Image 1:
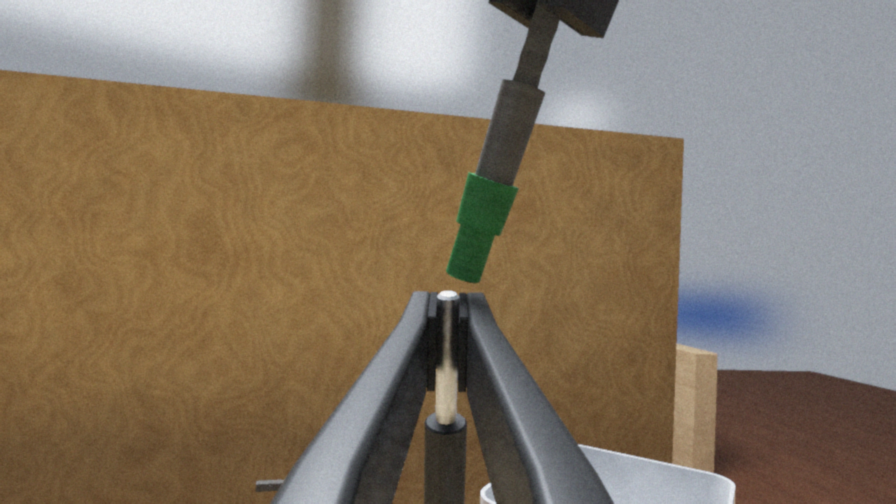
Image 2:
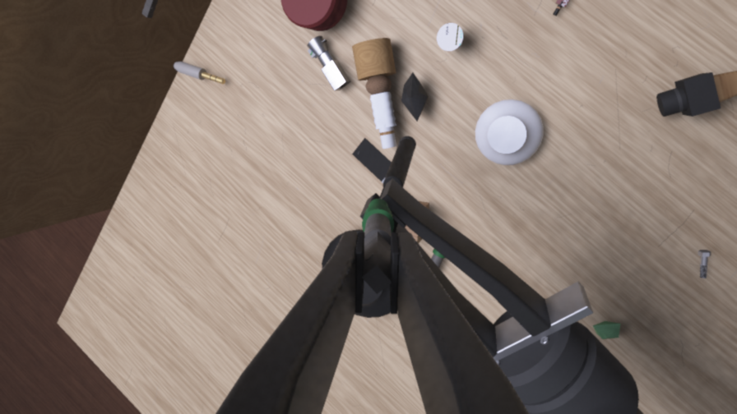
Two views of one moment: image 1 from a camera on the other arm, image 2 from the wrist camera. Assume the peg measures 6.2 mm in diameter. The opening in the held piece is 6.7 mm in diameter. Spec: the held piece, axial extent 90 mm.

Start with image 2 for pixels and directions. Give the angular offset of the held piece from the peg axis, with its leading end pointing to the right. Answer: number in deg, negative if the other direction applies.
-5
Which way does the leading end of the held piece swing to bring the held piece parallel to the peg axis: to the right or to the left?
right
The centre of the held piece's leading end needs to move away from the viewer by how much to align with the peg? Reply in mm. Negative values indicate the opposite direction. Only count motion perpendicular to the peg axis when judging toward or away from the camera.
6.4
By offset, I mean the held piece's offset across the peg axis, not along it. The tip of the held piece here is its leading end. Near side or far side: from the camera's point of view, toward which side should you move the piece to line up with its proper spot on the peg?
Far side
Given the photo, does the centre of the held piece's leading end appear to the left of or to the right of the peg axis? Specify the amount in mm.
3.5 mm left
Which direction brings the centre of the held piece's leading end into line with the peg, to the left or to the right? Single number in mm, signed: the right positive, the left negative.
3.5
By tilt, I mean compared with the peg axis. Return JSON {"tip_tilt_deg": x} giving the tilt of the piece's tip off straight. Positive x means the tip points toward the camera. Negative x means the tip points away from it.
{"tip_tilt_deg": -15}
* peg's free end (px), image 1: (448, 293)
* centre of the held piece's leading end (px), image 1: (462, 276)
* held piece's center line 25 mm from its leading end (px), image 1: (489, 194)
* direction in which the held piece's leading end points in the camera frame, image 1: [-0.29, 0.94, 0.20]
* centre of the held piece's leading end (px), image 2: (378, 208)
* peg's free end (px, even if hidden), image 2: (381, 217)
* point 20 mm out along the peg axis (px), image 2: (375, 236)
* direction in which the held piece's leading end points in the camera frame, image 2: [0.03, -0.26, 0.97]
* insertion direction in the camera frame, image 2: [0.19, -0.46, 0.87]
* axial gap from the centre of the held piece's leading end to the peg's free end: 3.2 mm
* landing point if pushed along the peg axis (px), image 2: (379, 205)
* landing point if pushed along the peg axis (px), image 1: (462, 287)
